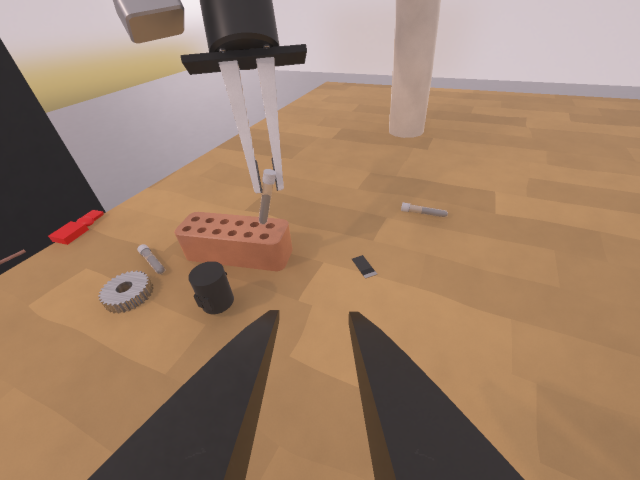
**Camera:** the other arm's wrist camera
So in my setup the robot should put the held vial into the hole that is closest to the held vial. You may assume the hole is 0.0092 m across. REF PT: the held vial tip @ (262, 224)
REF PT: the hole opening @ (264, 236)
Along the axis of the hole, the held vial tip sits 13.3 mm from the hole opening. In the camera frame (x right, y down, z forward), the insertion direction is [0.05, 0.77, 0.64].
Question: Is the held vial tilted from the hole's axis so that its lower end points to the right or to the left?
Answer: Left
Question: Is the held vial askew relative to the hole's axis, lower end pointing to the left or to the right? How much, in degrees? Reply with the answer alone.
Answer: 16.4° left
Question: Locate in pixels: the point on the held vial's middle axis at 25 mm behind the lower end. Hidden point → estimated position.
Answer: (265, 200)
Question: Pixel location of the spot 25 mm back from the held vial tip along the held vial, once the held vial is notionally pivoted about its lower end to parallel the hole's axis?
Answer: (257, 201)
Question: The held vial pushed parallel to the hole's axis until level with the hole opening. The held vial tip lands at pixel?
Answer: (264, 235)
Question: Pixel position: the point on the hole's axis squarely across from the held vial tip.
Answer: (261, 225)
